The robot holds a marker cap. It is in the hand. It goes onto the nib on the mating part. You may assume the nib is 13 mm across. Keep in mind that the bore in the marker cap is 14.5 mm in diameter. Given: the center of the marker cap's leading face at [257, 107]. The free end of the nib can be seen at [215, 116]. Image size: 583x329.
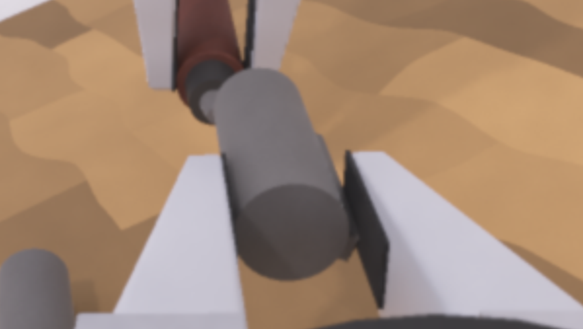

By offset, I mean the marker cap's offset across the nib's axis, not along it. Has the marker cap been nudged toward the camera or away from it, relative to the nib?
Toward it
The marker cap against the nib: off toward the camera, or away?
toward the camera
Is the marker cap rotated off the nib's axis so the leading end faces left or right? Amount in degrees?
1° left
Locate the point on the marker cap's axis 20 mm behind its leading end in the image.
[269, 152]
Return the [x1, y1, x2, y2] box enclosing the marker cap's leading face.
[213, 67, 301, 146]
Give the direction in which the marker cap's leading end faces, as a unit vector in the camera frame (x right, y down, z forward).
[0.03, -0.44, 0.90]
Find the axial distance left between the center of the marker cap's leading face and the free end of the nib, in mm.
14.3
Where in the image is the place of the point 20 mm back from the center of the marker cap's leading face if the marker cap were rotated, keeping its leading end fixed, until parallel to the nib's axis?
[268, 153]
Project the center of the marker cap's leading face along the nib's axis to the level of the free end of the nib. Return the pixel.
[250, 80]
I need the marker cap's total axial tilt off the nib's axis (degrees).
1
